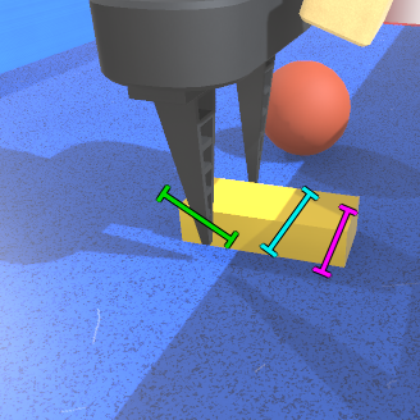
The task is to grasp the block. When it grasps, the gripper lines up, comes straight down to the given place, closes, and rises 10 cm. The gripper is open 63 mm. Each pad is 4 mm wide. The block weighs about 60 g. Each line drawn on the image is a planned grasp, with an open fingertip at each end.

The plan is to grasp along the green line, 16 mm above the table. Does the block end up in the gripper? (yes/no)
no
